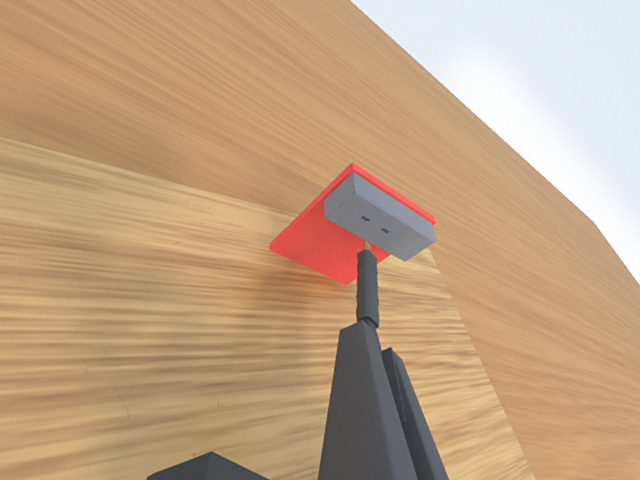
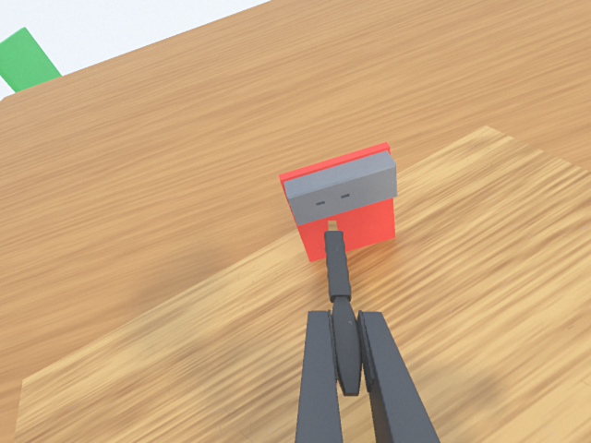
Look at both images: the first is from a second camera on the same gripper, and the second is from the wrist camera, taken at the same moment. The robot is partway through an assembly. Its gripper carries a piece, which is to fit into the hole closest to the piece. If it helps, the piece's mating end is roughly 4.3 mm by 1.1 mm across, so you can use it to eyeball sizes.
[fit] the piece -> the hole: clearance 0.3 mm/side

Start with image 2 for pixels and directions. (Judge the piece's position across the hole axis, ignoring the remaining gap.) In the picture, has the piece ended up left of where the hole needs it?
No
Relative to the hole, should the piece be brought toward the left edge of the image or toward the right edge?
It should be brought toward the left edge.
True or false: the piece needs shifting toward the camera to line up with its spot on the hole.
True
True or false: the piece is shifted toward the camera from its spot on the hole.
False
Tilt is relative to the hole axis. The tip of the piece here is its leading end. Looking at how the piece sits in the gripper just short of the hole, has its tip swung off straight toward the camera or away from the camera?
Its tip has swung 3° away from the camera.
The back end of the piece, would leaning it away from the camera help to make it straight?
Yes
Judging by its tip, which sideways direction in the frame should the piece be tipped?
Left
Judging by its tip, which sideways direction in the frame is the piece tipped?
Right
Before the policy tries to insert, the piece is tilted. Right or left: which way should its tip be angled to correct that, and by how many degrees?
Left, 9 degrees
